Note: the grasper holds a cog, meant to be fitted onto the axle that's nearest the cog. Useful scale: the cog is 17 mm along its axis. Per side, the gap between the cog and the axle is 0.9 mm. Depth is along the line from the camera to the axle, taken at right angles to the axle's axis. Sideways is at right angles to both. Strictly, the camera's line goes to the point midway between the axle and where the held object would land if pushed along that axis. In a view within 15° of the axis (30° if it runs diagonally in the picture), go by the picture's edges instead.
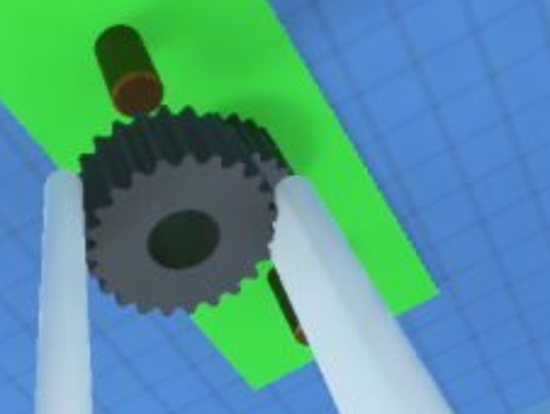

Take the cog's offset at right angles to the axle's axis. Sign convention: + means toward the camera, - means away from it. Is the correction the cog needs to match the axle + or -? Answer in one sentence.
The correction is +.
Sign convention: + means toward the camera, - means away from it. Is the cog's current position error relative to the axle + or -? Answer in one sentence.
The error is -.
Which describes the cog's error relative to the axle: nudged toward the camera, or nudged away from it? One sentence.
It's nudged away from the camera.
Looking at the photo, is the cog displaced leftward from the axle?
Yes
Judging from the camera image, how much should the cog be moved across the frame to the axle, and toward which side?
2.5 mm toward the right
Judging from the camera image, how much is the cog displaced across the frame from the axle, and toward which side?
2.5 mm toward the left
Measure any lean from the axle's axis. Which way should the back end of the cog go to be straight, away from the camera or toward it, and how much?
Away from the camera, 3 degrees.
